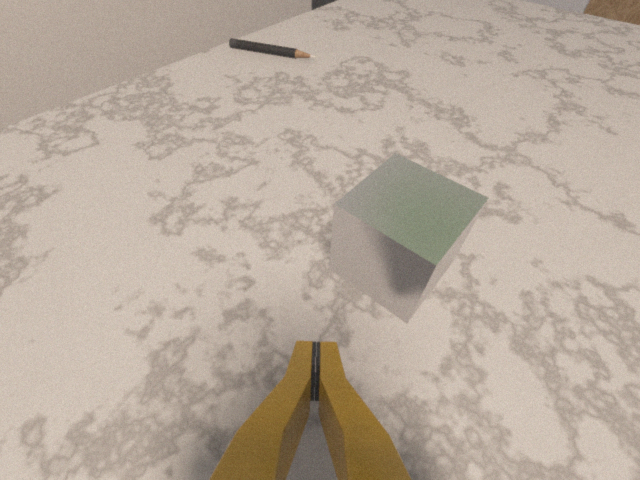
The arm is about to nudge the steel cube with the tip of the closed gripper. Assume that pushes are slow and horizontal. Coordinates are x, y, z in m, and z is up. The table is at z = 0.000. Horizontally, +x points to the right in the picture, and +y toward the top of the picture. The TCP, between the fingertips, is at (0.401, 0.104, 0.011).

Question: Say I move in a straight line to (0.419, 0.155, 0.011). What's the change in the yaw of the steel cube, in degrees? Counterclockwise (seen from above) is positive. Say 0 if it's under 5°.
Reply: -19

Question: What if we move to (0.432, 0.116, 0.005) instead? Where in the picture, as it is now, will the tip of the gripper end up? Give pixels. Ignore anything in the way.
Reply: (386, 336)
